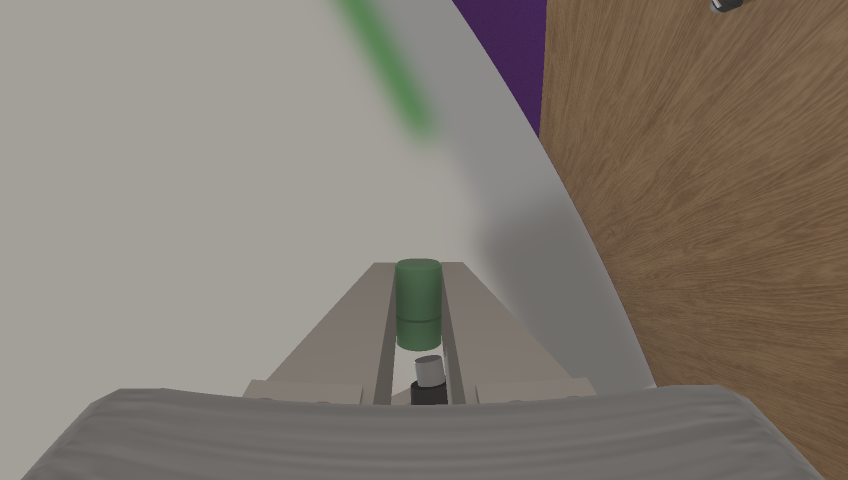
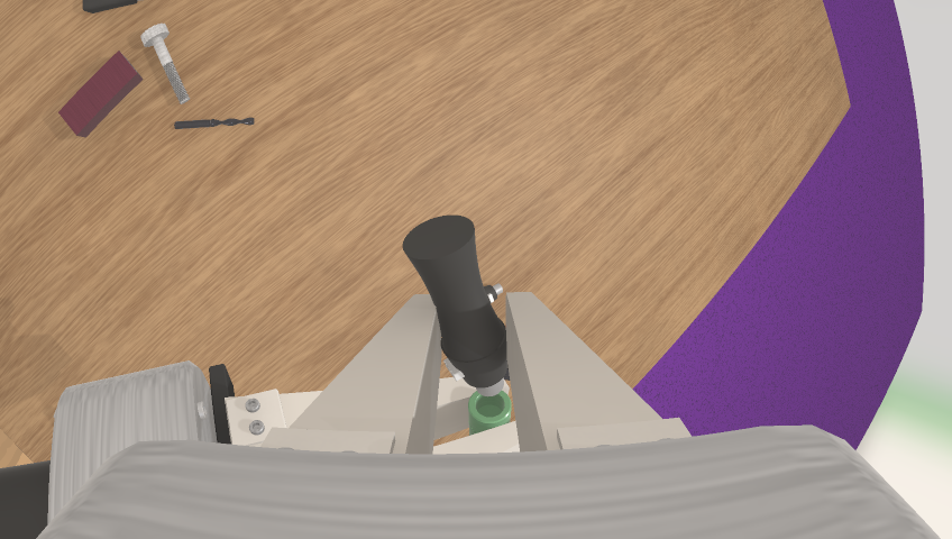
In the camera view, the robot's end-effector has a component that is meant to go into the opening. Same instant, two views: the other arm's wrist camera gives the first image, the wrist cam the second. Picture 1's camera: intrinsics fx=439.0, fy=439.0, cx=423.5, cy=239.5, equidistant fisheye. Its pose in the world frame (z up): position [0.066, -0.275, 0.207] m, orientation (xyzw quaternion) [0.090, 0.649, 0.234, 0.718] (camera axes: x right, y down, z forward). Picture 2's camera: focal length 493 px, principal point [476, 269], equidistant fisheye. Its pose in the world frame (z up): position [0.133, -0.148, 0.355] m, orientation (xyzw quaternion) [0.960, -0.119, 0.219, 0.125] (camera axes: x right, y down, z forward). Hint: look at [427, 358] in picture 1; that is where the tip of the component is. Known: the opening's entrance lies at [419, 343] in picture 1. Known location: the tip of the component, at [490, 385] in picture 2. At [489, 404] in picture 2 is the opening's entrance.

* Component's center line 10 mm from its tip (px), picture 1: [433, 389]
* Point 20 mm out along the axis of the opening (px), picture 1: [419, 402]
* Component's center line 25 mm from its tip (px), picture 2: [469, 327]
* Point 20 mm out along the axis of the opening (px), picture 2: [490, 365]
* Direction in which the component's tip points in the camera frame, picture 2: [0.23, 0.77, 0.60]
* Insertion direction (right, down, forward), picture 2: [0.01, 0.74, 0.68]
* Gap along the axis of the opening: 5.7 mm
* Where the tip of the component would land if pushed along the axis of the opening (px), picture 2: [490, 396]
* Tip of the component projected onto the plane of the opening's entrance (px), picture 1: [427, 341]

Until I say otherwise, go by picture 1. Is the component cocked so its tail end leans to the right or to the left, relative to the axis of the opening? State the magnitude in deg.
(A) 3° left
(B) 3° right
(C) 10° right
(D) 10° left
C

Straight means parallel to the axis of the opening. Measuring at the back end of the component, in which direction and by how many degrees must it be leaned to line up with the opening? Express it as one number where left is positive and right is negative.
+10°

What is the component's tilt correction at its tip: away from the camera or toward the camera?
The tip needs 10° toward the camera.

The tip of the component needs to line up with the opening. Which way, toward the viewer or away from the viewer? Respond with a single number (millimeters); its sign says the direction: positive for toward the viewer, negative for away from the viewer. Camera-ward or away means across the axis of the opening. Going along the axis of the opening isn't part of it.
1.4

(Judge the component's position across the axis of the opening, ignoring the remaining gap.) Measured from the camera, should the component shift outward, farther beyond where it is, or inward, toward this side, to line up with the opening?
Inward

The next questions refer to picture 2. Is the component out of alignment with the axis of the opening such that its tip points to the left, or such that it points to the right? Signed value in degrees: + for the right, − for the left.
13
